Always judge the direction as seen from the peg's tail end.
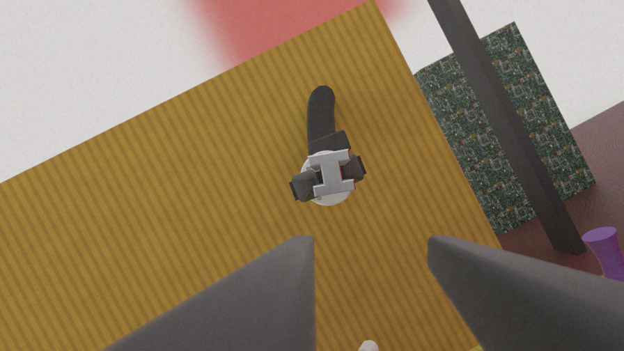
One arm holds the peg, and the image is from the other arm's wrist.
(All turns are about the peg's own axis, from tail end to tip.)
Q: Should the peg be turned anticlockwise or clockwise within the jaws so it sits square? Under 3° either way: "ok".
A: clockwise

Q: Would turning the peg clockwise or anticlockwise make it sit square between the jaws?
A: clockwise
